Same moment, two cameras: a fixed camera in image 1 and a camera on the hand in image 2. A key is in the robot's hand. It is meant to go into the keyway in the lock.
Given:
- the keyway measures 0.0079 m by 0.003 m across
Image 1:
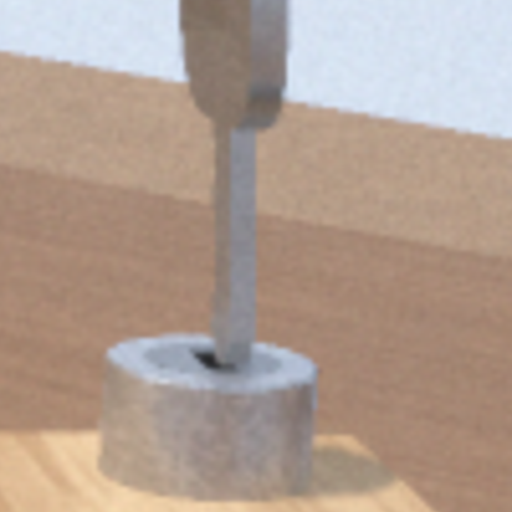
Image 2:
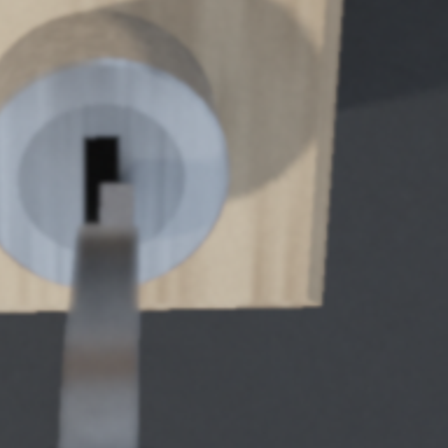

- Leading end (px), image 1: (232, 364)
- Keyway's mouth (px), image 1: (212, 360)
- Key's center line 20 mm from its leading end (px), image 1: (232, 158)
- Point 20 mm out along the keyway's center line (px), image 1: (227, 156)
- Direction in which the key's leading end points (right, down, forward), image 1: [0.02, 0.98, 0.19]
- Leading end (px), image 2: (118, 209)
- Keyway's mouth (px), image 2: (101, 180)
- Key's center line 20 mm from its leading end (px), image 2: (112, 338)
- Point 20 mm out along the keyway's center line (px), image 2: (111, 314)
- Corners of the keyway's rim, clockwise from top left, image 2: (82, 135), (120, 135), (120, 224), (82, 225)
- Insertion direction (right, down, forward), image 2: [-0.03, -0.38, 0.92]
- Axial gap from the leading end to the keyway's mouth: 0.3 mm
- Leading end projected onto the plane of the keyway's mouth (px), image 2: (118, 208)
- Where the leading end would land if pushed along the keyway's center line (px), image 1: (232, 366)
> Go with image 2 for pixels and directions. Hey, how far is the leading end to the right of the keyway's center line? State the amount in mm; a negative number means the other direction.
1.1
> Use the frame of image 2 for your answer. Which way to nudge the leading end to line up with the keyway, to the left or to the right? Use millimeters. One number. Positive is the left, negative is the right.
1.1
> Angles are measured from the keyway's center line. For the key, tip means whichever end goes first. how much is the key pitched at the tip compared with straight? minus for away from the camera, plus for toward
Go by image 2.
-2.4°
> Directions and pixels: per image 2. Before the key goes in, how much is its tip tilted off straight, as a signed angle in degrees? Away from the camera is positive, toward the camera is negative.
+2.4°
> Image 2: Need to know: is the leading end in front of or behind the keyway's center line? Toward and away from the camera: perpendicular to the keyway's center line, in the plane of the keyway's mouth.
Behind
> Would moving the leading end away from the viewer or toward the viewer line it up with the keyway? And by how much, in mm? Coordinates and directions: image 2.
2.6 mm toward
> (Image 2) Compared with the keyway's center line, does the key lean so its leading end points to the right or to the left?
Right
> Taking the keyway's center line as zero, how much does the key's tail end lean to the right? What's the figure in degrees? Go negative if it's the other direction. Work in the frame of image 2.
-3.6
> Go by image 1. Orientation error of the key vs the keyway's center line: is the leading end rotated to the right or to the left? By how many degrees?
4.2 deg right
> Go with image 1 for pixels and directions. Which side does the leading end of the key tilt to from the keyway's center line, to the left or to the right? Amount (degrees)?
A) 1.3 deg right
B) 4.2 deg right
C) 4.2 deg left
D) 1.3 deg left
B
